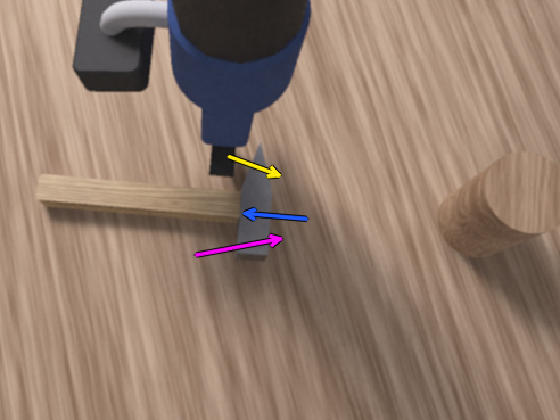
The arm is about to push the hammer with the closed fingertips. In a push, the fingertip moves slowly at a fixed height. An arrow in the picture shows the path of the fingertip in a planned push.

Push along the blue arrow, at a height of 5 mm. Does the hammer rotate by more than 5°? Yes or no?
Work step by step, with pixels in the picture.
The push goes from (306, 218) to (245, 213).
In the picture, it goes mostly left.
The center of mass is at (242, 210).
The push's line passes through the center of mass.
Pushing left, through the center of mass, slides it with almost no turn.
Answer: No
